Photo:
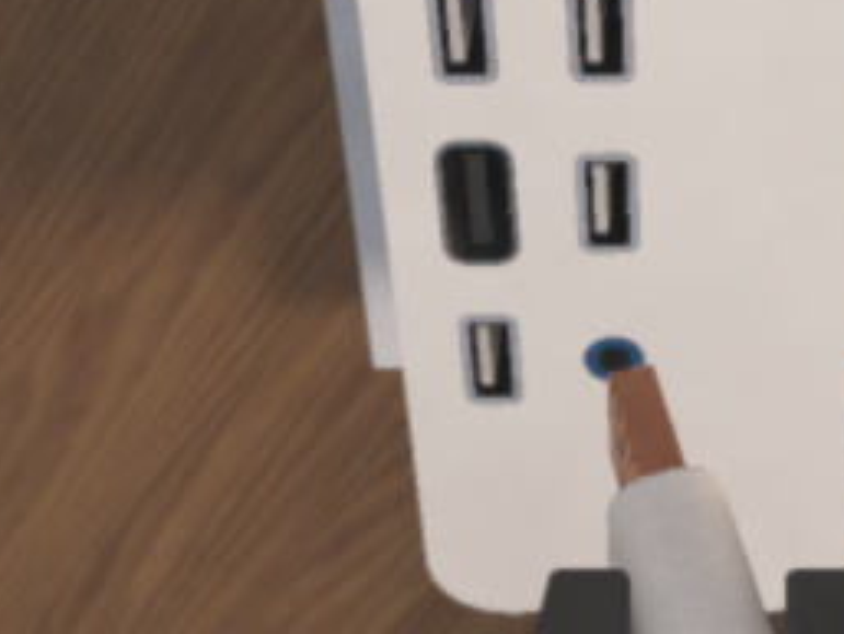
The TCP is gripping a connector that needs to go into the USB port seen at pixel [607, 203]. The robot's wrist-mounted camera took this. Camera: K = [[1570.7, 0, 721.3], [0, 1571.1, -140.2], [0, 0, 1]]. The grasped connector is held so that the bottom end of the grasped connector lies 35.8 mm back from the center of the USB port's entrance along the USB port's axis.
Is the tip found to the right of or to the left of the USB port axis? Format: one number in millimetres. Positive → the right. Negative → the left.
4.0
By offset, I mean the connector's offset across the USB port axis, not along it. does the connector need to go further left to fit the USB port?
yes
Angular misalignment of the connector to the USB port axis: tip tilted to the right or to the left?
left
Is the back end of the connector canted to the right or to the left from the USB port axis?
right
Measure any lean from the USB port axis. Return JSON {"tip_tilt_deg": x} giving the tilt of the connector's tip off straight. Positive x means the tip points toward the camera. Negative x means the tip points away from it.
{"tip_tilt_deg": 4}
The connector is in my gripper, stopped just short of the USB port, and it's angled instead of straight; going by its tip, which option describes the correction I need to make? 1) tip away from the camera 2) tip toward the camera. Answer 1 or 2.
1
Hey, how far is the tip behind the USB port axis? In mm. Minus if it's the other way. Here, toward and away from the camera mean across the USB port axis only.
-5.2
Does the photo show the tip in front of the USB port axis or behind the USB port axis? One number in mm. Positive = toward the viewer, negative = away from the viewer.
5.2
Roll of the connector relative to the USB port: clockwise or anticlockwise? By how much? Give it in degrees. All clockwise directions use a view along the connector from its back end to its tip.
0°
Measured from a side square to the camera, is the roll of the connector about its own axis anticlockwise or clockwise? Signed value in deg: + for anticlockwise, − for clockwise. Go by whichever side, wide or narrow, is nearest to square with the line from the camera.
-10
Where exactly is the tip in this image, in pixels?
[631, 409]
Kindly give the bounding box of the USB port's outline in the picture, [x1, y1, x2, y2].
[584, 160, 630, 245]
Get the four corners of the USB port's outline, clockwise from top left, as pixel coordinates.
[584, 160], [627, 160], [630, 245], [588, 245]
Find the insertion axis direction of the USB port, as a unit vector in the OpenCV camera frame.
[-0.01, -0.45, 0.89]
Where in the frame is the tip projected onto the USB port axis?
[586, 447]
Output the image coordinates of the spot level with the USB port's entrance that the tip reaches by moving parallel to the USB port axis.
[645, 169]
